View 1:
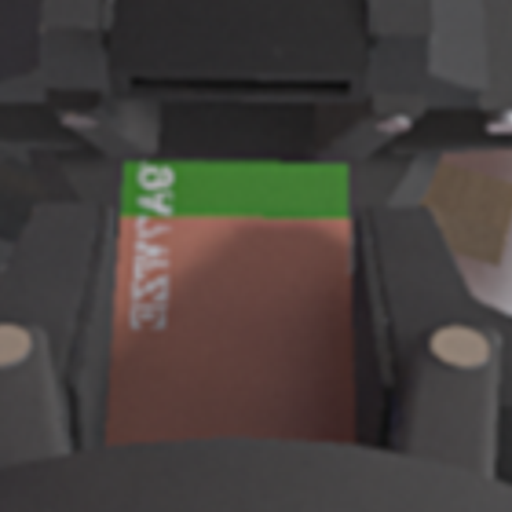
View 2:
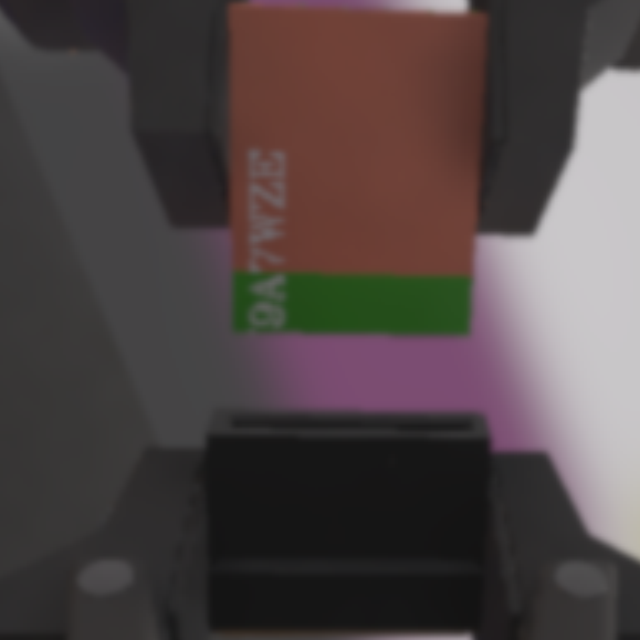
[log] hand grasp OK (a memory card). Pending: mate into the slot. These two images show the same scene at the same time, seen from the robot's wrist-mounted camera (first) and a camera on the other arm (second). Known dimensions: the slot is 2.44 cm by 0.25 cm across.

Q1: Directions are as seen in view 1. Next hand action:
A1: It's lined up and straight, so slide it straight in.
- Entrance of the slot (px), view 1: (237, 87)
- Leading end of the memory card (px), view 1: (236, 166)
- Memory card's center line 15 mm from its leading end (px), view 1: (233, 299)
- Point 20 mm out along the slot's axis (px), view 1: (234, 255)
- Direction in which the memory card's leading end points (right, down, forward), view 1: [-0.01, -0.86, 0.51]
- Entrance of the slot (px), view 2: (350, 422)
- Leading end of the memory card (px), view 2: (352, 332)
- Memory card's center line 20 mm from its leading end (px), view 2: (356, 135)
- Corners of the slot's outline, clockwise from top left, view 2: (233, 416), (466, 419), (468, 428), (230, 425)
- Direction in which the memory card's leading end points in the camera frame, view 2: [-0.04, 0.97, 0.26]
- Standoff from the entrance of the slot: 10 mm
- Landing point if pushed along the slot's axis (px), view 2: (350, 422)
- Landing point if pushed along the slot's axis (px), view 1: (237, 87)
